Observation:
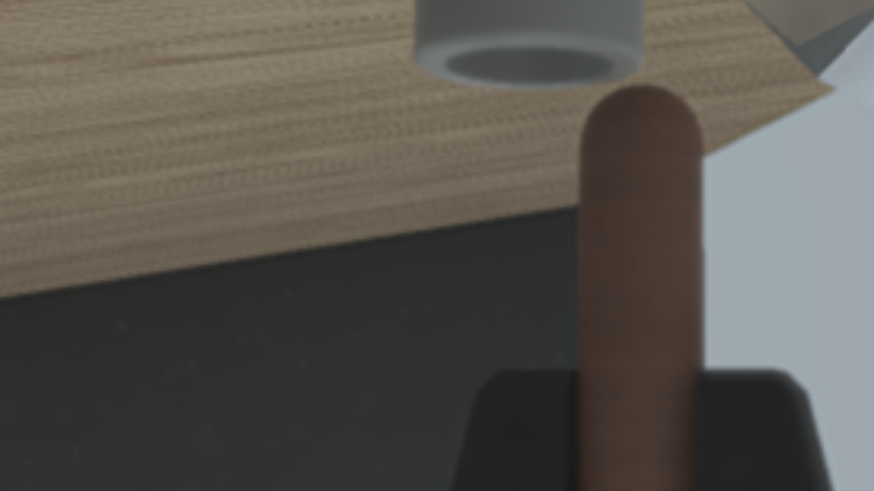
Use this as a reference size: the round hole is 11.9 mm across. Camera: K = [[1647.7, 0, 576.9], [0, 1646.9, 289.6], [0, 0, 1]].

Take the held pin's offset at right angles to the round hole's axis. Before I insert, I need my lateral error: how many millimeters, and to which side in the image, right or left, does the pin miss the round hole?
8.1 mm, right
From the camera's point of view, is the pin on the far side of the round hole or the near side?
The far side
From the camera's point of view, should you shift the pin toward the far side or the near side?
The near side
